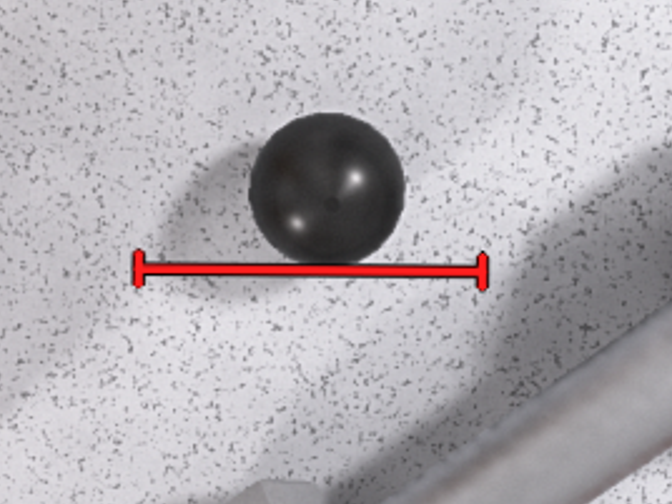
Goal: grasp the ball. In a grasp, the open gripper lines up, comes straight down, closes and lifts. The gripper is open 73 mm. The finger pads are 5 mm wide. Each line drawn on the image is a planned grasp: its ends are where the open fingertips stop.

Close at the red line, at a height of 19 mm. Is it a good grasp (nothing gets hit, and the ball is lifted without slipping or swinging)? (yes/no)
no
